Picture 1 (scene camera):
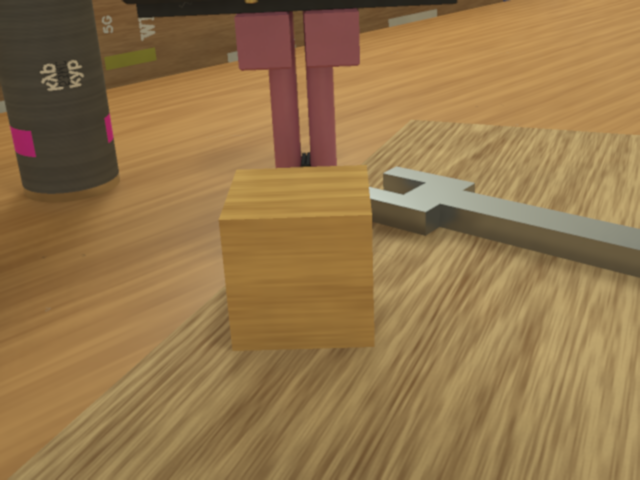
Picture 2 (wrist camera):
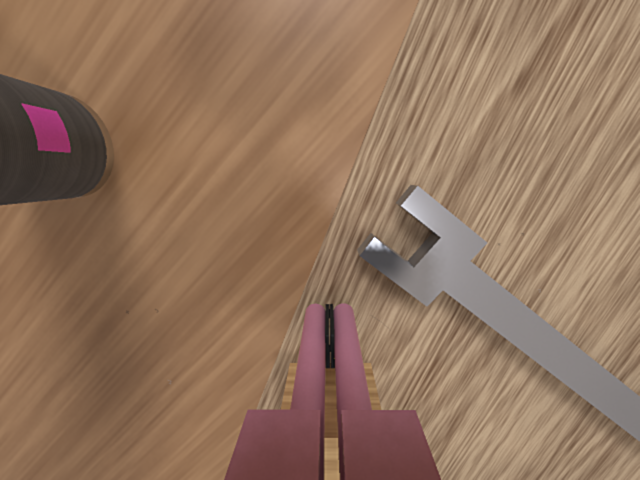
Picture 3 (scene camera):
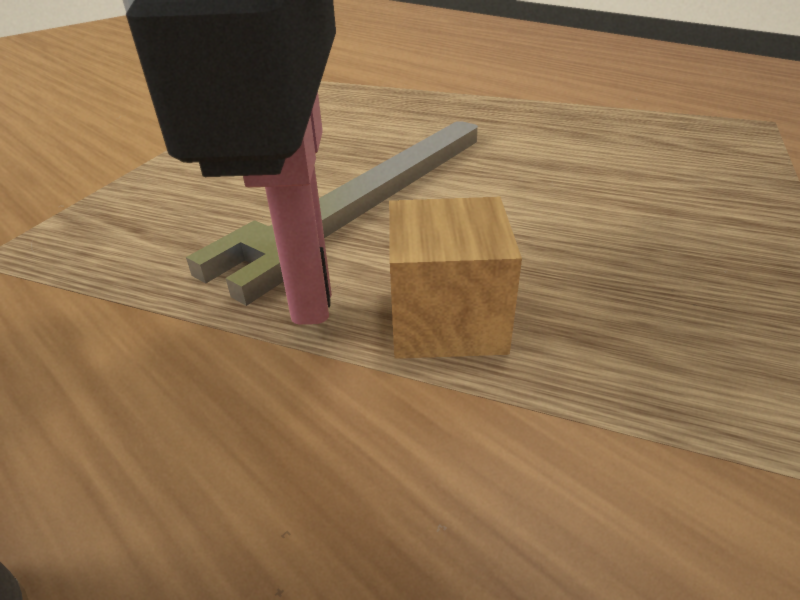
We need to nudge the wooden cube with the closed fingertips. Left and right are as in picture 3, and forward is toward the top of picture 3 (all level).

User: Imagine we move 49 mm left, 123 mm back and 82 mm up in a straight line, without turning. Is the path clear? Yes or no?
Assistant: Yes
